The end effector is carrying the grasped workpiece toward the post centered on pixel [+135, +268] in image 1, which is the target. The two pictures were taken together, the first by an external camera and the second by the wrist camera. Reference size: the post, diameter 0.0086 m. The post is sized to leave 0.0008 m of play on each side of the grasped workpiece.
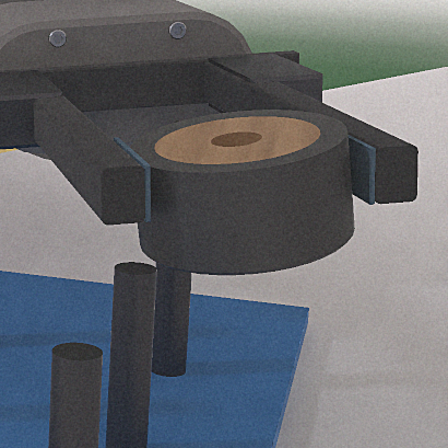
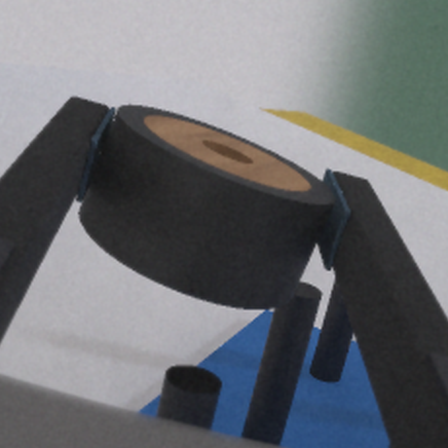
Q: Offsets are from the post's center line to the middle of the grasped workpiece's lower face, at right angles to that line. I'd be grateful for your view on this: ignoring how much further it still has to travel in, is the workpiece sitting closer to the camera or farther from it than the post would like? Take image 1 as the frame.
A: farther
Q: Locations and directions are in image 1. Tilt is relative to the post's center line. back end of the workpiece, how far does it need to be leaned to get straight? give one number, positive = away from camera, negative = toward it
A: +4°
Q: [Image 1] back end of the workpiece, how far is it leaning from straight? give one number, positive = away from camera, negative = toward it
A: -4°
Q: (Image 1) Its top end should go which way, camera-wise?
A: Away from the camera.
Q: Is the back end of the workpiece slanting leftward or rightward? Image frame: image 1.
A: It slants leftward.
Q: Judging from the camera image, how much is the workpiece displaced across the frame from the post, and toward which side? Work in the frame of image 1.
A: 22 mm toward the right
